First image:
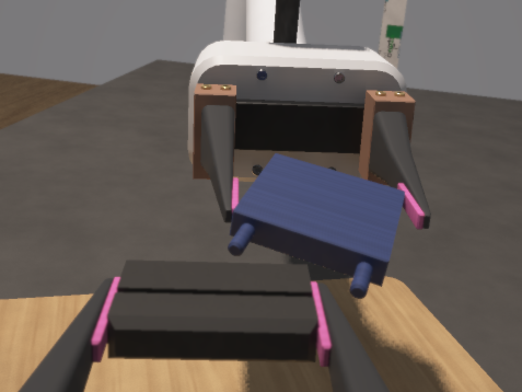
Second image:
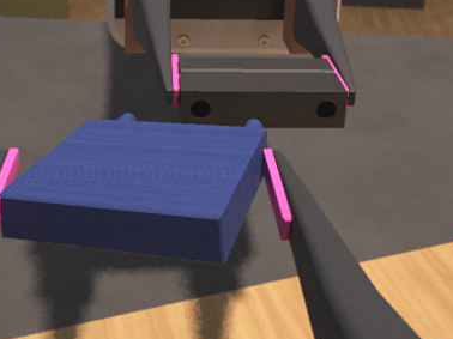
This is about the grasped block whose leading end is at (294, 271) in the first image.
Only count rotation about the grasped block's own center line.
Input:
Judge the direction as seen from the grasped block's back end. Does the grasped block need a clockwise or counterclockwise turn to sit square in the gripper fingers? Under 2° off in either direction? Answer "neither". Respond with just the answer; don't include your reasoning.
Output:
clockwise

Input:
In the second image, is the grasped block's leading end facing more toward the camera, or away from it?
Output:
away
